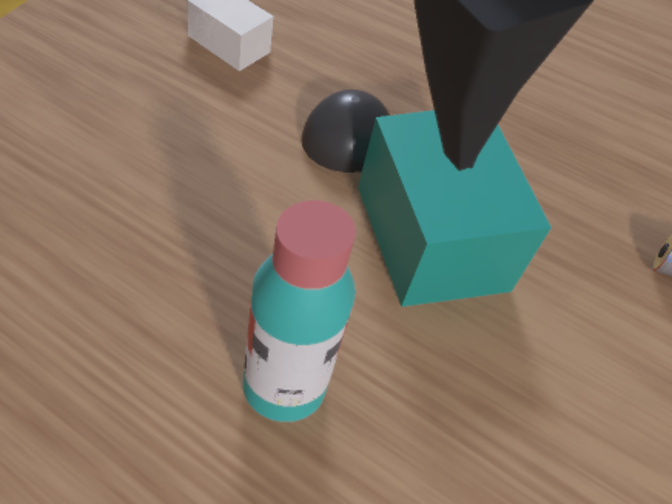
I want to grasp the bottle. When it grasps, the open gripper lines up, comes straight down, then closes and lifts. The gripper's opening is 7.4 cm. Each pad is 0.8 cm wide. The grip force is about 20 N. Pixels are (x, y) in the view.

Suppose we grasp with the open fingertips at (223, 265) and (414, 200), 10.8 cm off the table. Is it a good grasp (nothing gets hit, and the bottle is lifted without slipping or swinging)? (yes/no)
no
